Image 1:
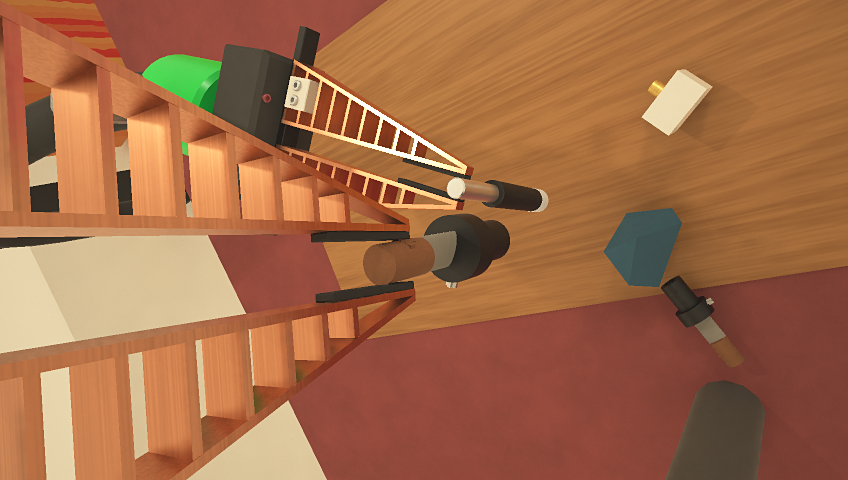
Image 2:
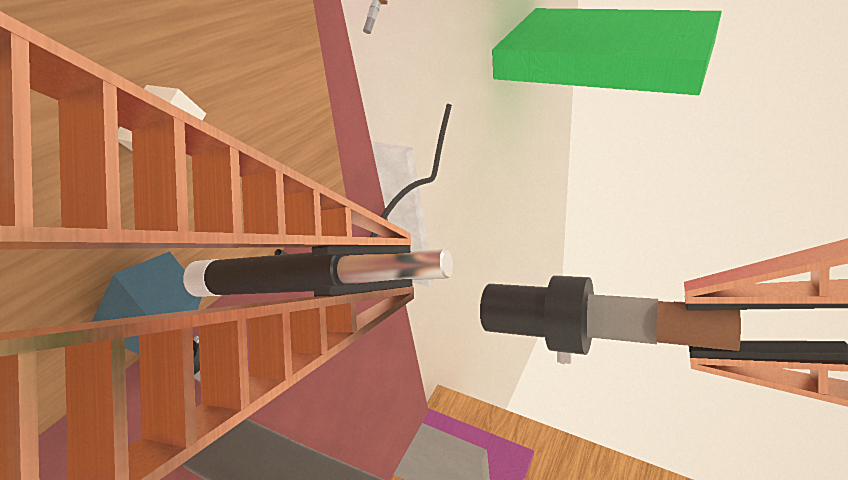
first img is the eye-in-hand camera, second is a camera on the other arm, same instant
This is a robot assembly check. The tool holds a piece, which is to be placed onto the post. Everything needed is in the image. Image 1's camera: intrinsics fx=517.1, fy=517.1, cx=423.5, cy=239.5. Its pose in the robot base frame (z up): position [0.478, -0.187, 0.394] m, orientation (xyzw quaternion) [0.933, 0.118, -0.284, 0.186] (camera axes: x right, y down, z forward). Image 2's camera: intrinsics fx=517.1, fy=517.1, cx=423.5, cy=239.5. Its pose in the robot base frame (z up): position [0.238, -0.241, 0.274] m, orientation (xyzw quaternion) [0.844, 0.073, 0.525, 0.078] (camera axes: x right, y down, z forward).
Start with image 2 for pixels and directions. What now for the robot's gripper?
Tilt the piece's back end 6° up in the image, pivoting on its leading end. Move the piece 13.9 mm up in the image and 24.2 mm toward the camera. Then slide it straight on.
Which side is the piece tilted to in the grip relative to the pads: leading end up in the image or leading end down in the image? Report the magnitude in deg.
5° up
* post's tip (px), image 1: [455, 187]
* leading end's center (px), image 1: [492, 239]
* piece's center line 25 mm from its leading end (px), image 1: [460, 246]
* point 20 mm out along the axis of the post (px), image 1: [430, 184]
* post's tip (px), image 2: [447, 263]
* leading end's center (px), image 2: [487, 307]
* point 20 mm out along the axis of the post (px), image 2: [514, 259]
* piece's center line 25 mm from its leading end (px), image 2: [565, 313]
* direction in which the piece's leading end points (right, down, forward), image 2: [-0.89, -0.02, 0.45]
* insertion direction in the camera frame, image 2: [-0.90, 0.08, 0.43]
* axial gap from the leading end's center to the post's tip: 3.2 mm
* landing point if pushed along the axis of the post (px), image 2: [478, 307]
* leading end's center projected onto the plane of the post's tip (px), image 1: [495, 239]
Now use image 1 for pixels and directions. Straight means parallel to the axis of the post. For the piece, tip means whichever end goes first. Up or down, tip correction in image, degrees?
Down 5°
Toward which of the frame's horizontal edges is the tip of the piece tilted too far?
Toward the top edge
